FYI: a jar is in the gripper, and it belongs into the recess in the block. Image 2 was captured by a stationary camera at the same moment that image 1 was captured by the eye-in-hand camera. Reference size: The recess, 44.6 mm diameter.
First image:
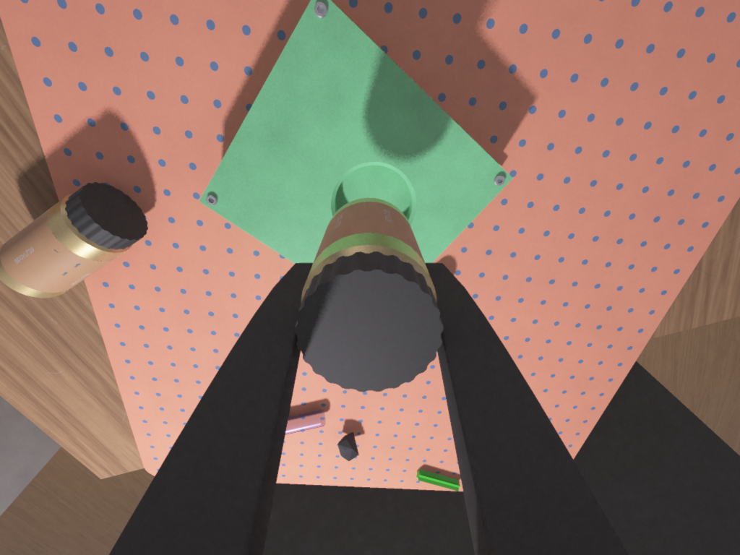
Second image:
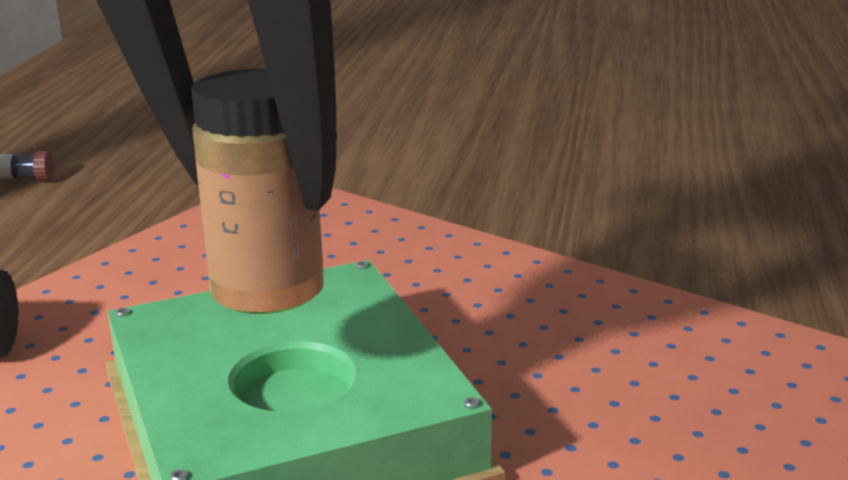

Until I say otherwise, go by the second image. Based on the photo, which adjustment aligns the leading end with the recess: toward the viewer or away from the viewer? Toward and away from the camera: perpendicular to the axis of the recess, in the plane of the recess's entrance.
away
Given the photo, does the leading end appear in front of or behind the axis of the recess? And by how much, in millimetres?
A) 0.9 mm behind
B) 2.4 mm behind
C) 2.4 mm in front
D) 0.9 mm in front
C
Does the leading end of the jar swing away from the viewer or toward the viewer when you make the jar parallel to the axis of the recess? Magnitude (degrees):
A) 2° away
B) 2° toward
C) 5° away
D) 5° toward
A
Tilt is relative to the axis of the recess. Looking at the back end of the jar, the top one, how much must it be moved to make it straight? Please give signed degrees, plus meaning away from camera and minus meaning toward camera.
-2°
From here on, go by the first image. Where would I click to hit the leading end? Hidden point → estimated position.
[369, 240]
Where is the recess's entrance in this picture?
[373, 206]
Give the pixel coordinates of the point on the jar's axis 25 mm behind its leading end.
[369, 260]
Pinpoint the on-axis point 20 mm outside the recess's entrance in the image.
[375, 216]
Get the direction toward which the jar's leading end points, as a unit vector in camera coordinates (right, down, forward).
[0.00, -0.44, 0.90]
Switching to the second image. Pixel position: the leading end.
[267, 290]
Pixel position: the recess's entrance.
[292, 374]
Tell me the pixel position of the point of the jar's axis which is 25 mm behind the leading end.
[262, 227]
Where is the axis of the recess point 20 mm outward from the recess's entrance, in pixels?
[288, 329]
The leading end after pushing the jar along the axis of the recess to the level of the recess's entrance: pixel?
[275, 379]
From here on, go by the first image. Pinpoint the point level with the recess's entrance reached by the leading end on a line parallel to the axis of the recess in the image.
[367, 216]
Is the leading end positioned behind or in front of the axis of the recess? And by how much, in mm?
5.5 mm behind
